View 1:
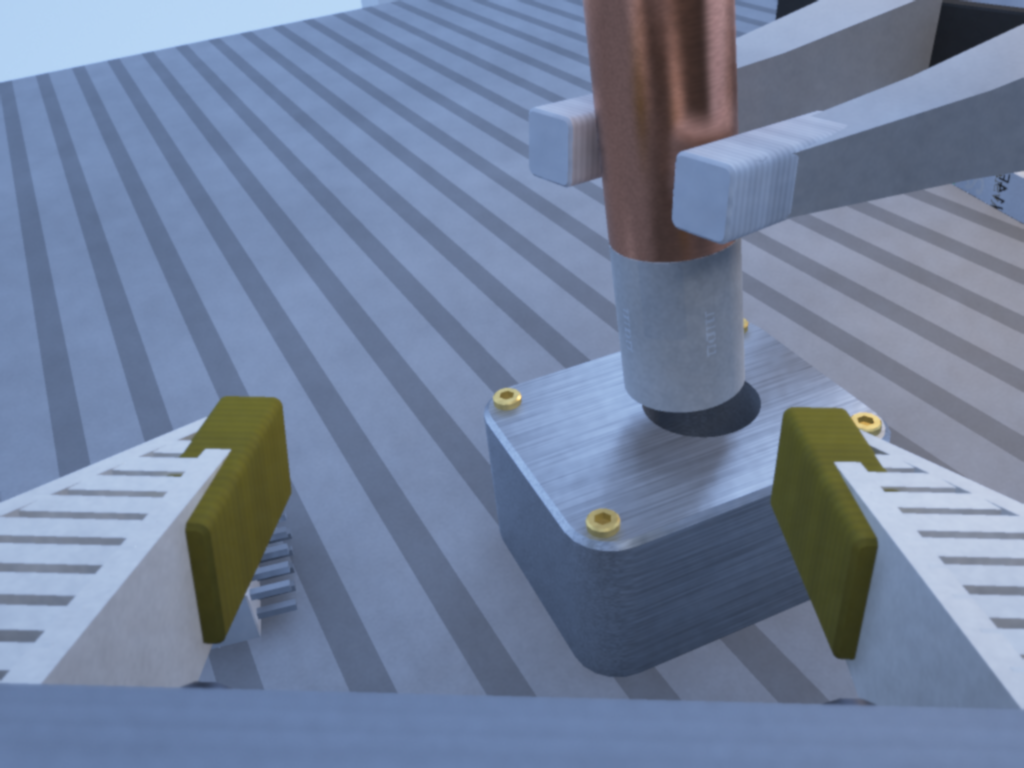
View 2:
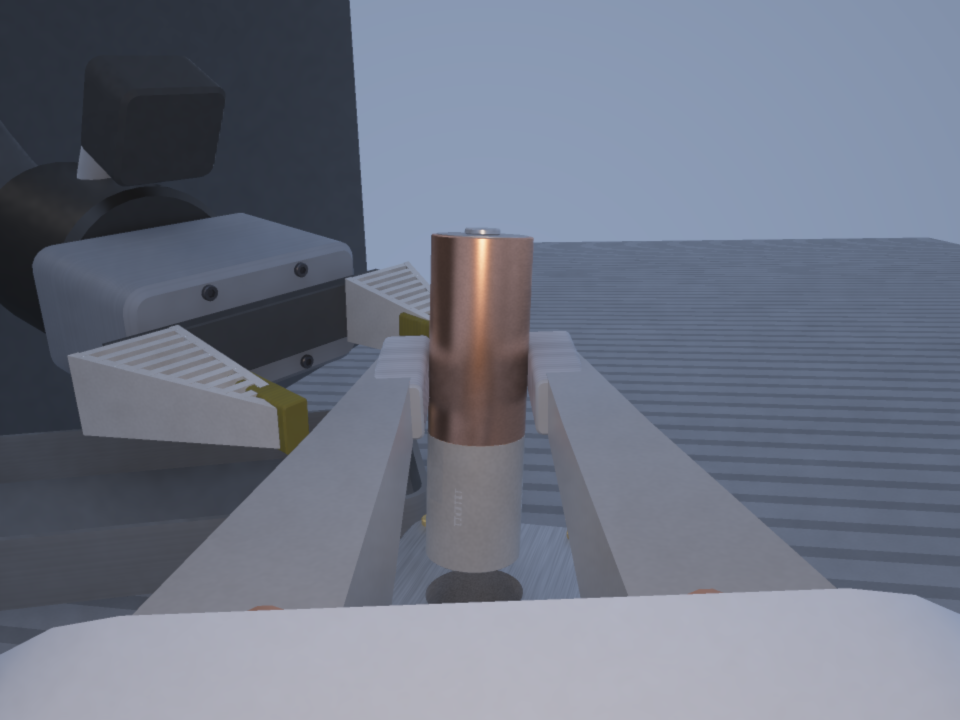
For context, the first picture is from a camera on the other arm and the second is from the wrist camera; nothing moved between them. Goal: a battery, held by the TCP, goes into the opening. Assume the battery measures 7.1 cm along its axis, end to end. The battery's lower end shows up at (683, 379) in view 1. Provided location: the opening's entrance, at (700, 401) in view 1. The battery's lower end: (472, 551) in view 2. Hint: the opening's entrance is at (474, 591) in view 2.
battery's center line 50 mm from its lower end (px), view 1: (664, 97)
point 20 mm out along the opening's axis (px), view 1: (702, 306)
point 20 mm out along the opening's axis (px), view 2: (471, 507)
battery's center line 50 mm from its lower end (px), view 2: (479, 331)
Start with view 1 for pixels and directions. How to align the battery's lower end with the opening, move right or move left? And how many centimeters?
right, 0.30 cm
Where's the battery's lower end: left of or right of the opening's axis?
left
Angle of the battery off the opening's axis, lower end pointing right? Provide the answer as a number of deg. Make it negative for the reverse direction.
4
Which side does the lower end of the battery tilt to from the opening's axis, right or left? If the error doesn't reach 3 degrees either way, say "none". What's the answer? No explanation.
right
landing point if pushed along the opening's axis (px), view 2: (473, 580)
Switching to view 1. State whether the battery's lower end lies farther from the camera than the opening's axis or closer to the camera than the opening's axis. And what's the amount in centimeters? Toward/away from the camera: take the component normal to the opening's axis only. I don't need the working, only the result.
closer, 0.36 cm
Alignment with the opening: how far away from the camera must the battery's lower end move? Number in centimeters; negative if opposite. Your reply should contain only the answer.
0.36
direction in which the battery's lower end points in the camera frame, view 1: [0.15, 0.83, 0.53]
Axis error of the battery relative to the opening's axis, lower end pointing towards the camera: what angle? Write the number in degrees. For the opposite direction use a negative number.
1
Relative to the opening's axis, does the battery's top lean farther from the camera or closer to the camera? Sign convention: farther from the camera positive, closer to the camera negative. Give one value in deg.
1
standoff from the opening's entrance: 0.72 cm
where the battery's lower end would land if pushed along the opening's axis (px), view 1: (683, 412)
